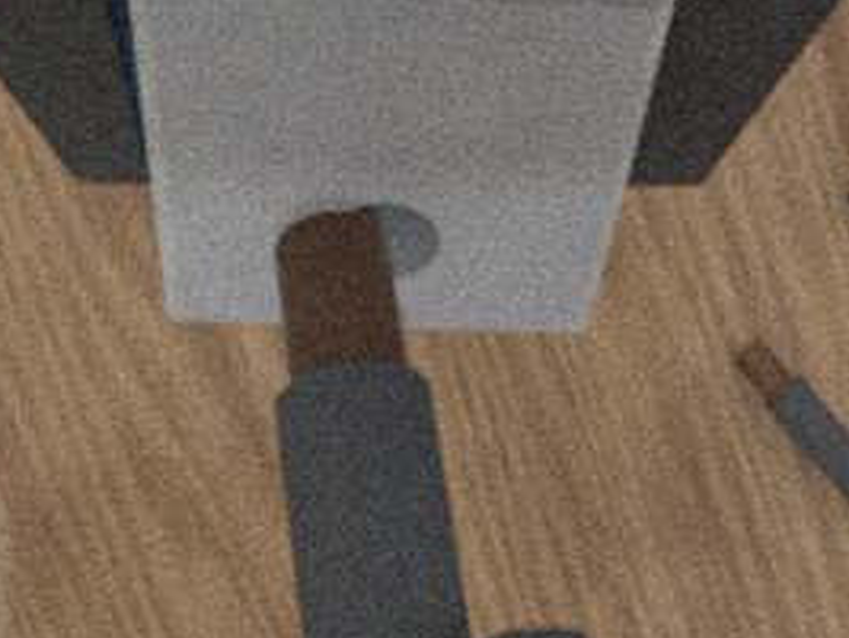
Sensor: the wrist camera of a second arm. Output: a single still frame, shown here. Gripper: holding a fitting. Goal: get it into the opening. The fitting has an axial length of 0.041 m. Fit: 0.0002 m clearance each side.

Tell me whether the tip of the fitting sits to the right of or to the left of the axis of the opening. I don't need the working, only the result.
left
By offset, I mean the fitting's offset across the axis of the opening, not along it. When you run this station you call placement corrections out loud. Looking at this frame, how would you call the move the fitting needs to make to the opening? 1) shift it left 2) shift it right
2
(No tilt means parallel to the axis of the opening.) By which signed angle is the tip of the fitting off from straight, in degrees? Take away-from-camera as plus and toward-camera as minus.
-7°
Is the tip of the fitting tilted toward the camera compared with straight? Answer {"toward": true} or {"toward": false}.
{"toward": true}
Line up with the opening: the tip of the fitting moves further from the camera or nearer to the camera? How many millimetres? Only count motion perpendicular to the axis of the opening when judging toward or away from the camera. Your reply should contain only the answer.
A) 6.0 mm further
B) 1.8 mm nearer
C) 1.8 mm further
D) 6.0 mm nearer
A
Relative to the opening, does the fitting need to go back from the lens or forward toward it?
Back from the lens, 6.0 mm.
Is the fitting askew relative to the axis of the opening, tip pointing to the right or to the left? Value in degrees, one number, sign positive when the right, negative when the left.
-8
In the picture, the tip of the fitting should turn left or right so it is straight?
right
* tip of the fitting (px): [330, 243]
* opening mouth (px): [384, 242]
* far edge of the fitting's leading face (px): [330, 276]
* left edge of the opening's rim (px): [328, 241]
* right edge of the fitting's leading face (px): [387, 238]
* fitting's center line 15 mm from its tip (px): [361, 459]
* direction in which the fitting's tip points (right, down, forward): [-0.14, -0.93, 0.35]
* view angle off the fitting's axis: 56 degrees
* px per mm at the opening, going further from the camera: 10.2
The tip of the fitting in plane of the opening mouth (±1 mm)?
no
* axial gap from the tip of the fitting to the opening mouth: 5.5 mm
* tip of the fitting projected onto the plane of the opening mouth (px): [331, 177]
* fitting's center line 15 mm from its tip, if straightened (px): [326, 445]
